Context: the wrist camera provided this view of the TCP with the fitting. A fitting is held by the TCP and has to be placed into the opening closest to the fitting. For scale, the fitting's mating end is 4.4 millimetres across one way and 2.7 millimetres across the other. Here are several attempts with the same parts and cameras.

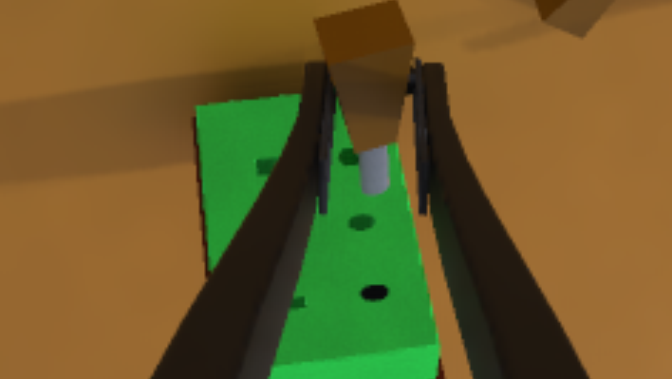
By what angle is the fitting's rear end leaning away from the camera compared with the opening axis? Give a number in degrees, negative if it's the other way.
-1
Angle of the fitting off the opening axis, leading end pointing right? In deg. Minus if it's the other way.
3
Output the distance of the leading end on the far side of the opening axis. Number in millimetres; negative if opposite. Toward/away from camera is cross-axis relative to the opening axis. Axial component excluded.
2.5
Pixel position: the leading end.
[375, 187]
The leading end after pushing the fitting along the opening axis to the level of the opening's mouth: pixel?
[372, 279]

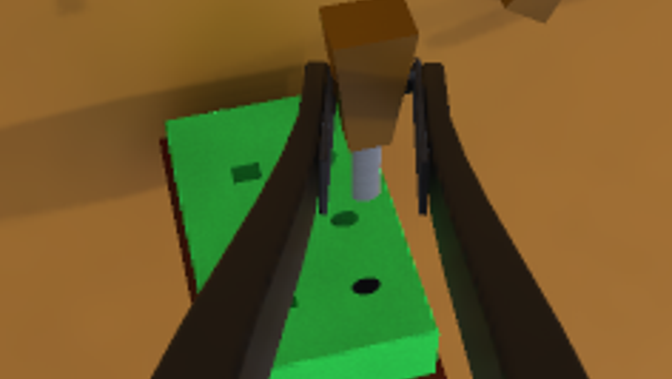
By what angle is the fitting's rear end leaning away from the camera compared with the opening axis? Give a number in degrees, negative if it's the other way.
0
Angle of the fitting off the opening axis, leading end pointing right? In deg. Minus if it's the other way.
0
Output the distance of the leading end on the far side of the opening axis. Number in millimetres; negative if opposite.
0.0
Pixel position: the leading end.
[365, 194]
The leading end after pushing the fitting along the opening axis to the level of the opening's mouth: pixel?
[364, 285]

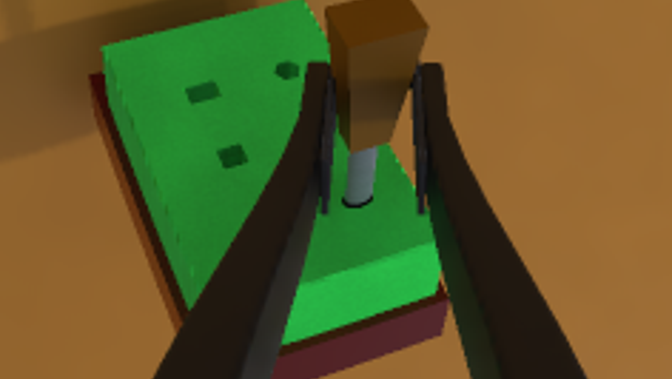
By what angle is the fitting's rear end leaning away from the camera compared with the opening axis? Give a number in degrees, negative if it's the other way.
0
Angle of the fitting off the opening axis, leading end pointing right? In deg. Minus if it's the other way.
0
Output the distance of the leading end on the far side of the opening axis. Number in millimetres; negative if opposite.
-0.1
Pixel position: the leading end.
[358, 196]
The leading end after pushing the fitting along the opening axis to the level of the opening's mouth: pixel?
[358, 199]

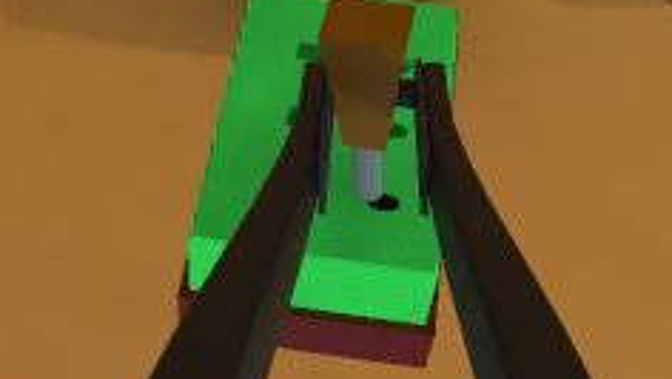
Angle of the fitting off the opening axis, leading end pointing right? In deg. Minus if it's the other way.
5
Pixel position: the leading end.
[366, 194]
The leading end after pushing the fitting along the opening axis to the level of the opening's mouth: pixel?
[365, 200]
